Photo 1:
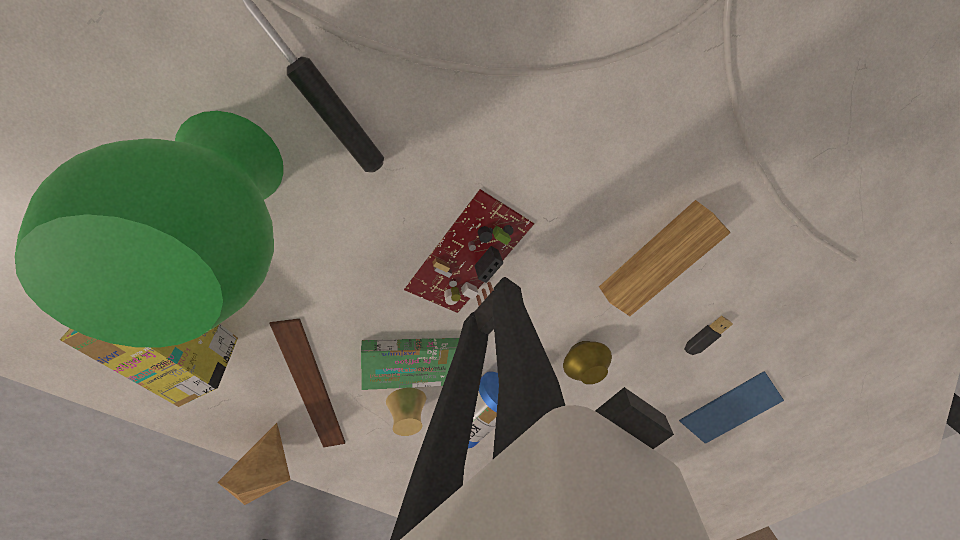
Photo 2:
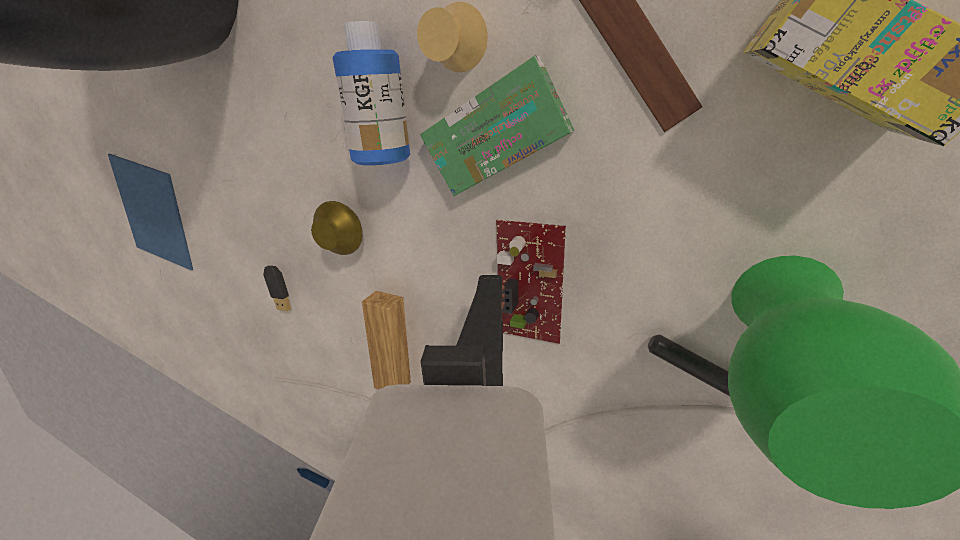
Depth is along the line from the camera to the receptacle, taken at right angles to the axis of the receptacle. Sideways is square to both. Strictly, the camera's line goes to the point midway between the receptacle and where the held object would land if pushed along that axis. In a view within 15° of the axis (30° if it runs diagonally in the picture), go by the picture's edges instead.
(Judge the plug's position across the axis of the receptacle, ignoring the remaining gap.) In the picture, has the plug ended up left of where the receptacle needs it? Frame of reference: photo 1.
Yes
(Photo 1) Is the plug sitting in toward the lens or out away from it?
out
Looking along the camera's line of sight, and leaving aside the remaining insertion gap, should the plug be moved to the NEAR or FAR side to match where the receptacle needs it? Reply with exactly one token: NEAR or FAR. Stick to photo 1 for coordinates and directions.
NEAR
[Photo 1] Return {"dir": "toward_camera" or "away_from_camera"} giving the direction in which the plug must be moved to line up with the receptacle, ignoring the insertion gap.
{"dir": "toward_camera"}
